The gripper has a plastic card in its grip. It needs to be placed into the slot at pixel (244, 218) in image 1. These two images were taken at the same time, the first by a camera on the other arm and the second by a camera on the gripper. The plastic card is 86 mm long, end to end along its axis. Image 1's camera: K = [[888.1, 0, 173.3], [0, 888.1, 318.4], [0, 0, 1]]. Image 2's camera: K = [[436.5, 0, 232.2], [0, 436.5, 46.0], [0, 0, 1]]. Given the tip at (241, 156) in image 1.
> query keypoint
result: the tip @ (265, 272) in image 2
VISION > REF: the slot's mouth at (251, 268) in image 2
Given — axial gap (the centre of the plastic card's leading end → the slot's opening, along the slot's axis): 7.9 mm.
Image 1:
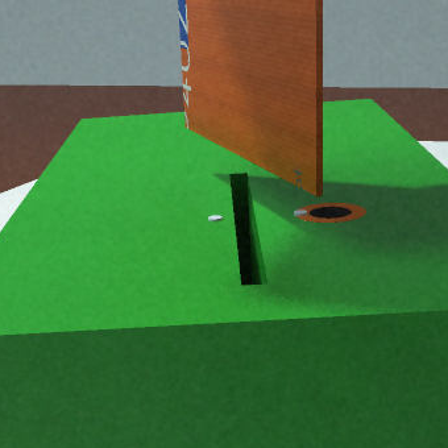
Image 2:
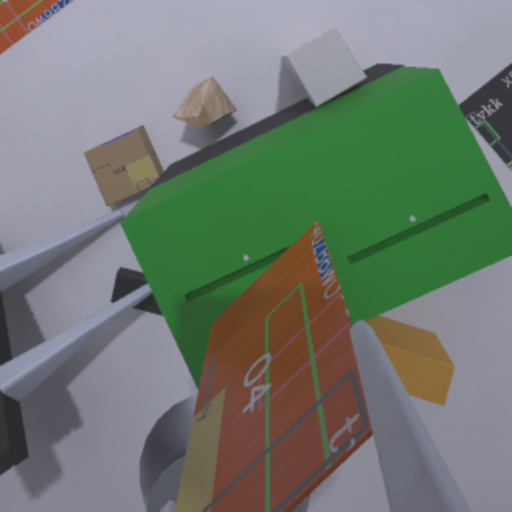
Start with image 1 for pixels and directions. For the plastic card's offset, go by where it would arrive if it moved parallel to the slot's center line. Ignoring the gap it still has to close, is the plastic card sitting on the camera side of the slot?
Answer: No
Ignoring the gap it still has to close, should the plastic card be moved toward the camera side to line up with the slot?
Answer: Yes
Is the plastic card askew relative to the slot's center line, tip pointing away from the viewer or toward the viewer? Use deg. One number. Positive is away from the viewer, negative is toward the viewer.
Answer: -0.1
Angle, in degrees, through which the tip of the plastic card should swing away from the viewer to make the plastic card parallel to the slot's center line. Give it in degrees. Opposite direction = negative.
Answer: +0.1
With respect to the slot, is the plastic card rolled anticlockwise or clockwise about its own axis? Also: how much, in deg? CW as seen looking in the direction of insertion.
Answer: anticlockwise, 18.6°
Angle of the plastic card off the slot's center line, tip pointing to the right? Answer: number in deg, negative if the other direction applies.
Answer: -0.6
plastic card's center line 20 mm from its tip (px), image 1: (237, 16)
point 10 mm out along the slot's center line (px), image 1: (241, 150)
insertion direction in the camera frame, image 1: [0.07, 0.92, 0.38]
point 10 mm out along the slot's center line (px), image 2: (250, 281)
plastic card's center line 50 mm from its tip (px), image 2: (265, 373)
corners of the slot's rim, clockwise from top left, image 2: (184, 294), (316, 233), (320, 241), (187, 302)
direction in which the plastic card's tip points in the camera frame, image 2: [0.08, 0.01, 1.00]
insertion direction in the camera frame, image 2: [0.08, 0.02, 1.00]
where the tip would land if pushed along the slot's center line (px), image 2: (265, 262)
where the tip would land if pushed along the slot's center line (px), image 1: (244, 207)
